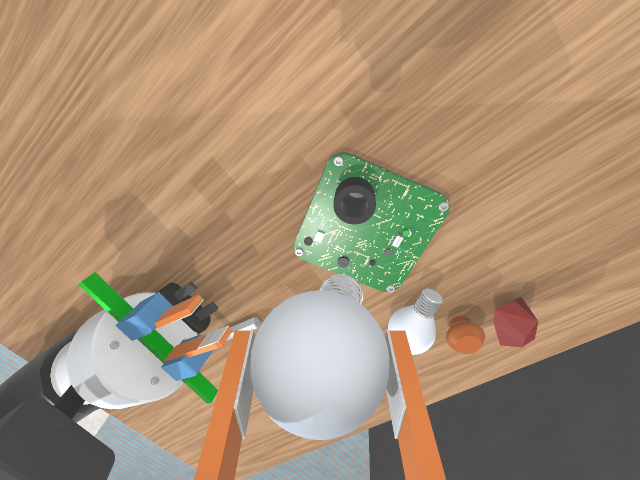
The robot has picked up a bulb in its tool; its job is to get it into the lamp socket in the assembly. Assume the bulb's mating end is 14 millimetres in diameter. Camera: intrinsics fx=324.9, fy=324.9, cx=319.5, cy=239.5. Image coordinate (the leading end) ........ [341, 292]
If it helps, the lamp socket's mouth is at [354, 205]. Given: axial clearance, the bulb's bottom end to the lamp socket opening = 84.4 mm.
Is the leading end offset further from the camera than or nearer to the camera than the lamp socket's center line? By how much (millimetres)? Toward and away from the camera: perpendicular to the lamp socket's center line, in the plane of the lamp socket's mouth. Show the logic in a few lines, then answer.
Leading end at [341, 292], lamp socket at [354, 205]
Gap along the axis ≈ 84.4 mm
Pushed straight in, it lands at [348, 199]
Its miss has a component of 5.7 px nearer to the camera
Scale that way ≈ 1.69 px/mm
Offset = 5.7 / 1.69 = 3.4 mm
Final answer: 3.4 mm nearer
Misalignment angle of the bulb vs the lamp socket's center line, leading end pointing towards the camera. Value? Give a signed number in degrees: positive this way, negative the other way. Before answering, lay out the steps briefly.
If it were straight, the bulb would be seen about 37° from end-on
It's seen about 30° from end-on
Its tail end leans 37 - 30 = 7° nearer to the camera, so its leading end points further from the camera
Final answer: -7
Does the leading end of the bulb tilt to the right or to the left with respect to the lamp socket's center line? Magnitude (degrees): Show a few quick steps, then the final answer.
Leading end at [341, 292]
30 mm back along its center line: [322, 352]
If it were straight, that would be at [336, 366]
The difference has a component of 14.7 px to the left
At about 4.11 px/mm, that's 14.7 / 4.11 = 3.6 mm
Its tail end leans asin(3.6 / 30) = 7° that way, so its leading end points to the right
Final answer: 7° right
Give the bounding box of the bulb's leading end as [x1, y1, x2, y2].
[321, 273, 362, 310]
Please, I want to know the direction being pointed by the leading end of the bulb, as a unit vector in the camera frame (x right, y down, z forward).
[0.22, -0.34, 0.91]
